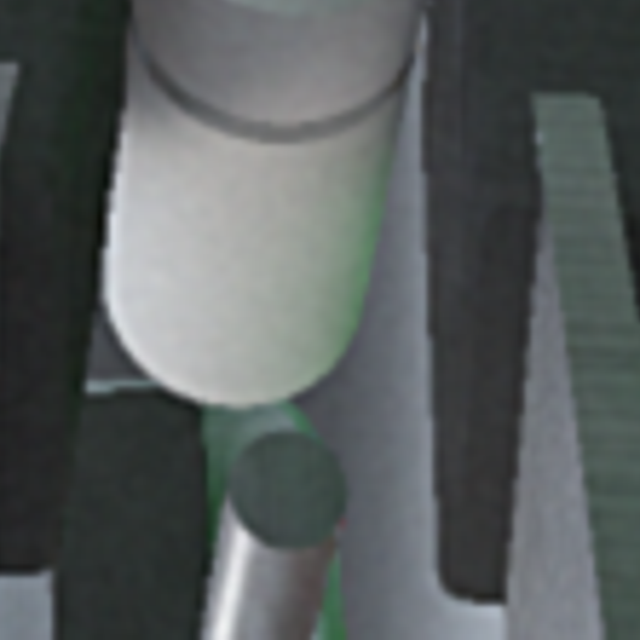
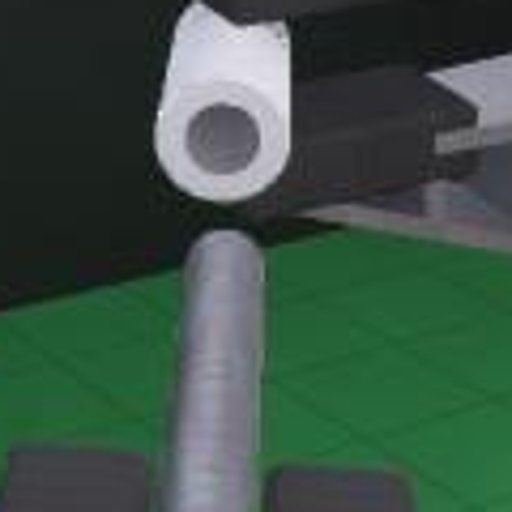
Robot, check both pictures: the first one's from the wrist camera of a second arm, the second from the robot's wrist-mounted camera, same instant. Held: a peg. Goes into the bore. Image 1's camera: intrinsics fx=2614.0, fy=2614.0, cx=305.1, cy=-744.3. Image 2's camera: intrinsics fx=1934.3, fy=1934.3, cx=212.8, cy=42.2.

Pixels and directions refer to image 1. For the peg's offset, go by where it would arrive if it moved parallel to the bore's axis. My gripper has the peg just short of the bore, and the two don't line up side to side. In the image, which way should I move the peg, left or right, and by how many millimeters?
Left, 3.9 mm
